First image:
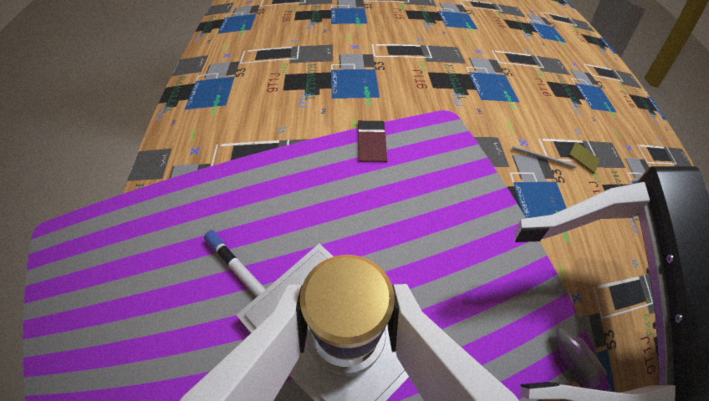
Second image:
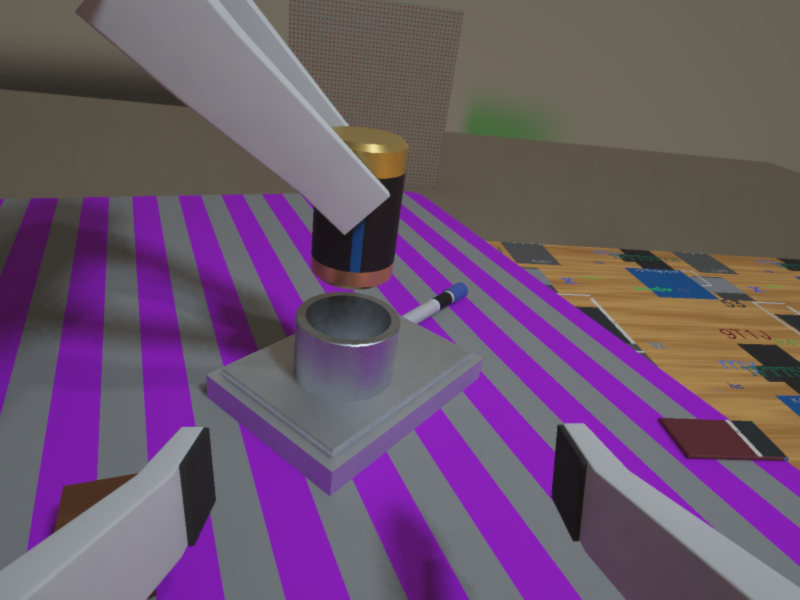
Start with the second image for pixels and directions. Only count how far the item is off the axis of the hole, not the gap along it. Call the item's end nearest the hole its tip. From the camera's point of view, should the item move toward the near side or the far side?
Toward the far side.
